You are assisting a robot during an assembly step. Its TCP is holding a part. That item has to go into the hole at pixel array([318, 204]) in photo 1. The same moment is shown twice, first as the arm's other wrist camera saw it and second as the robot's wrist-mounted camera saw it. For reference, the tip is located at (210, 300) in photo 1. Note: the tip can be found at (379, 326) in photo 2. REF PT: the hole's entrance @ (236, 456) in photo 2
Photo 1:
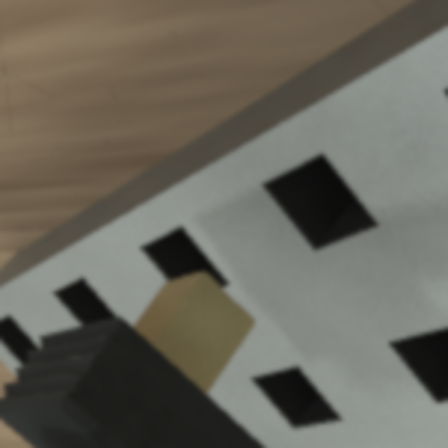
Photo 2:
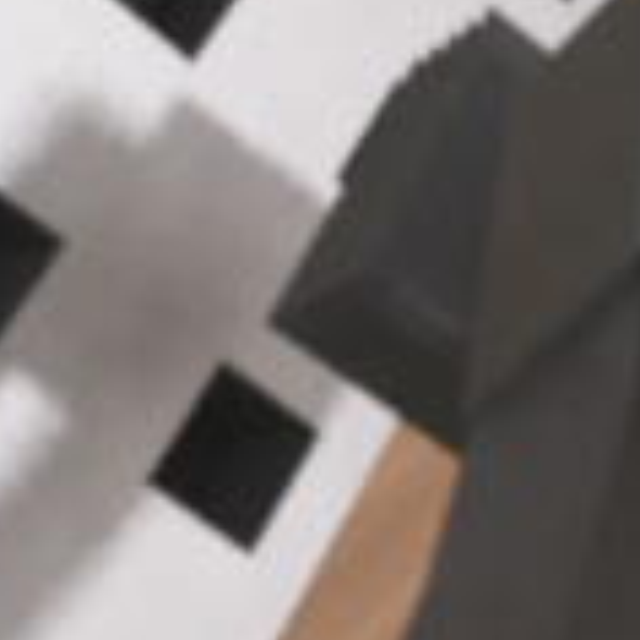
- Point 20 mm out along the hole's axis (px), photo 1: (238, 301)
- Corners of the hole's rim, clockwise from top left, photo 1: (264, 185), (322, 156), (375, 224), (314, 248)
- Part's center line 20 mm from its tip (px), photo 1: (130, 414)
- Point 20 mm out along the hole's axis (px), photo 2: (349, 458)
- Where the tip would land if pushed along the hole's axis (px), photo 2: (299, 333)
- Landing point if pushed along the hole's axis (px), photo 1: (265, 235)

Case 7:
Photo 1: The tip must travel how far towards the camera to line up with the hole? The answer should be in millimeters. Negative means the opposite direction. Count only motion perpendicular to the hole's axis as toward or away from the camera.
11

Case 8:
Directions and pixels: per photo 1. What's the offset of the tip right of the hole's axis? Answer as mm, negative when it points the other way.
-3

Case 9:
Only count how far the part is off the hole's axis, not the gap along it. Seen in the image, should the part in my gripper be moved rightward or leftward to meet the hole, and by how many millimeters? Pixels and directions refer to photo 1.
Rightward, 3 mm

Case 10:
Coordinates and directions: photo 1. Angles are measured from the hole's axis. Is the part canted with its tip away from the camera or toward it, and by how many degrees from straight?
Tip toward the camera, 10°

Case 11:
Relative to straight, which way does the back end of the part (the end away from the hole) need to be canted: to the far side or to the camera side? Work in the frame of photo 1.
Camera side

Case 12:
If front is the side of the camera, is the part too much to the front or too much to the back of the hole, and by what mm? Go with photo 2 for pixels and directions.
Too much to the back, 6 mm.
